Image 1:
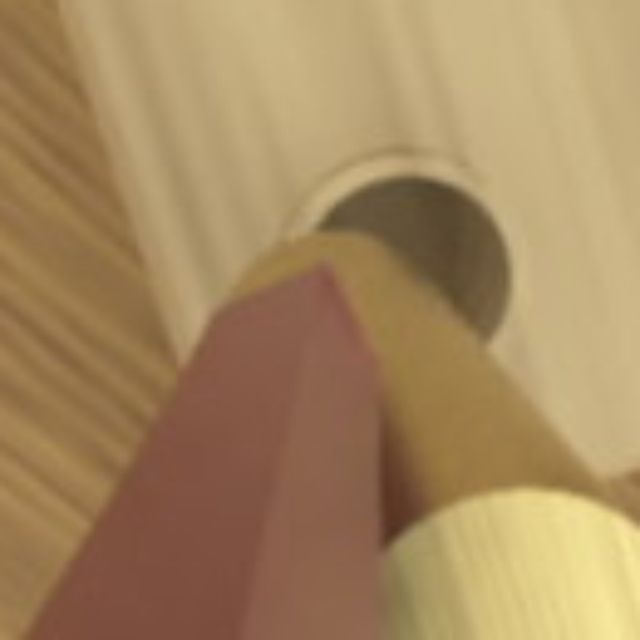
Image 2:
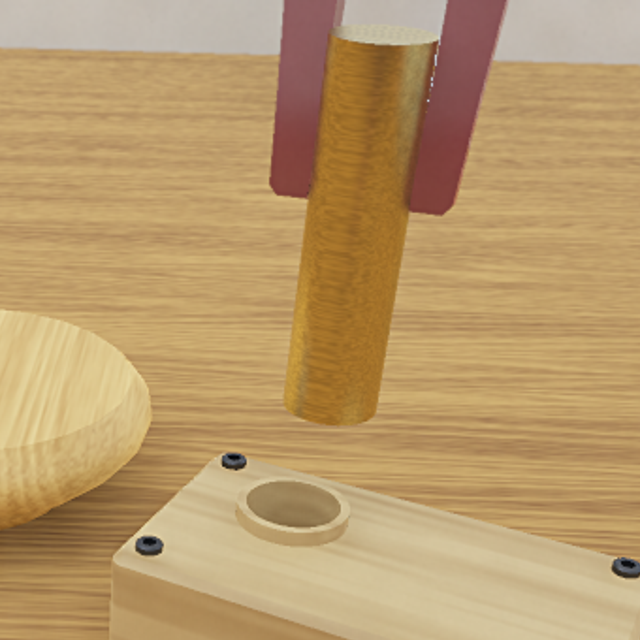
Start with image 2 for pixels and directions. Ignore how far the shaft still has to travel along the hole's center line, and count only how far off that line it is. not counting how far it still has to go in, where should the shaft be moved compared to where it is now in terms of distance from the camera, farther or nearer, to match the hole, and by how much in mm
nearer, 7.2 mm
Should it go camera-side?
Yes.
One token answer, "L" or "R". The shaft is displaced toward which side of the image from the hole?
R
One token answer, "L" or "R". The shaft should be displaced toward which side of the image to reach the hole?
L
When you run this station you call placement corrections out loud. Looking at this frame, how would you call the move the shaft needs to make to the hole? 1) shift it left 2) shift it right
1
